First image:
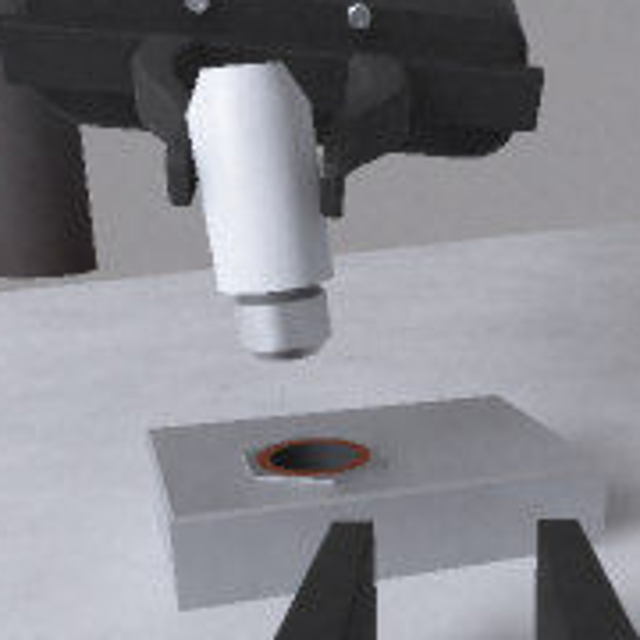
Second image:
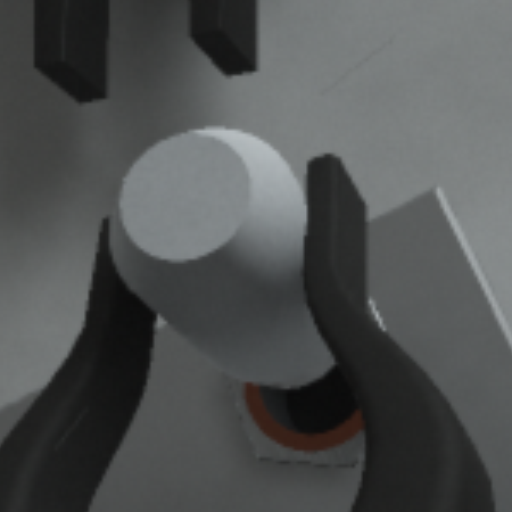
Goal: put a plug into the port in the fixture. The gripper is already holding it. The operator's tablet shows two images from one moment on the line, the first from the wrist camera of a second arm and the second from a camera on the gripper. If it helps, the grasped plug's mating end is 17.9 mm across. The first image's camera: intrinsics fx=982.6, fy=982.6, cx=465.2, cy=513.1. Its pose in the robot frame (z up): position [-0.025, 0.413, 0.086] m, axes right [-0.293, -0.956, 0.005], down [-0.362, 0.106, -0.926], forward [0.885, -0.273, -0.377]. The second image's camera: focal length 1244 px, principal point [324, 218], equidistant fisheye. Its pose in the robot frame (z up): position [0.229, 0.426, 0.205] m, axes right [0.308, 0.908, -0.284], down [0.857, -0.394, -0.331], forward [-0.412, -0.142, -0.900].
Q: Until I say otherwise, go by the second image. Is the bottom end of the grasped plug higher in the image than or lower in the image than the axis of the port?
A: higher
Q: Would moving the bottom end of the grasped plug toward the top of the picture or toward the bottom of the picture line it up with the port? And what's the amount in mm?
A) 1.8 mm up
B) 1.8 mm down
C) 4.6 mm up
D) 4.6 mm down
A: B
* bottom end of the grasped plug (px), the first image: [288, 353]
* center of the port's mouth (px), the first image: [313, 456]
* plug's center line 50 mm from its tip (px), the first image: [243, 77]
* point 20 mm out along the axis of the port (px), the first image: [308, 361]
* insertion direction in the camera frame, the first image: [-0.01, 0.93, 0.38]
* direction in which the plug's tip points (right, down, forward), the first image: [0.09, 0.92, 0.39]
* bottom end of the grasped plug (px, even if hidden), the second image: [291, 331]
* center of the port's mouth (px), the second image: [313, 378]
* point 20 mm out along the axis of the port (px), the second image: [272, 348]
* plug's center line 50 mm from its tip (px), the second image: [189, 202]
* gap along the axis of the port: 22.1 mm
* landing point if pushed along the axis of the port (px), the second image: [334, 365]
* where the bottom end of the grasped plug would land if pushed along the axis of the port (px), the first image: [295, 459]
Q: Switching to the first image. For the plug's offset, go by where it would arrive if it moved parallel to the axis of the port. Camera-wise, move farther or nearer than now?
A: Farther
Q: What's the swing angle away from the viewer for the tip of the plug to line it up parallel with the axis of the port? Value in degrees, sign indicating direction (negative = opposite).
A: 0
